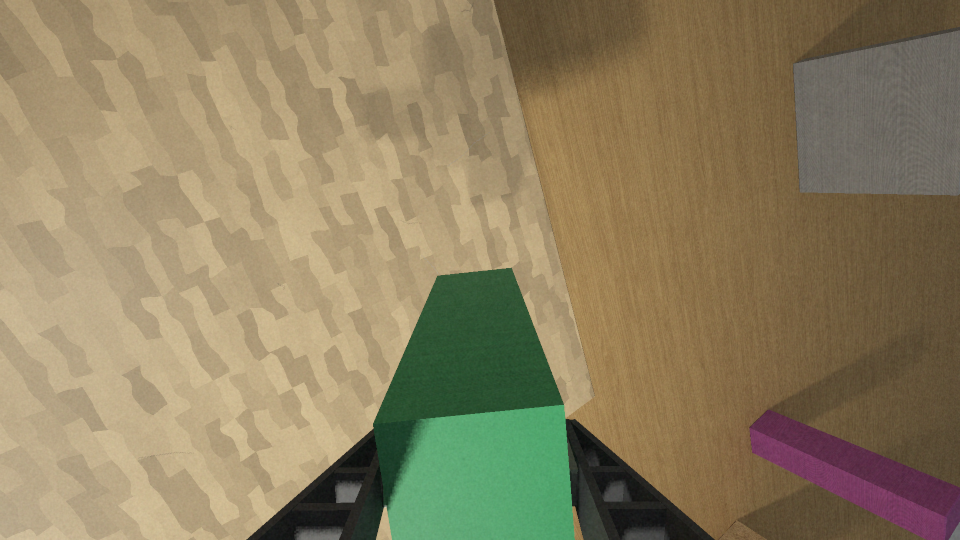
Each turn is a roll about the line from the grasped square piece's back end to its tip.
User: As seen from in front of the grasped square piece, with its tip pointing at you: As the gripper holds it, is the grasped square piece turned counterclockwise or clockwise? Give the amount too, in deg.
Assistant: 6° clockwise
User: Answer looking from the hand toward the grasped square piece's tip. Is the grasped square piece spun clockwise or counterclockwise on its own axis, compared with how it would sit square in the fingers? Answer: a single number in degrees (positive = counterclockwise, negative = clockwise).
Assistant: 6
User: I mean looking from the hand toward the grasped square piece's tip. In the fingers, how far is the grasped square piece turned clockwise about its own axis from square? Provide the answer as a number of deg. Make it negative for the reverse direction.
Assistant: -6
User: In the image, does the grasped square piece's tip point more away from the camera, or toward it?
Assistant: away
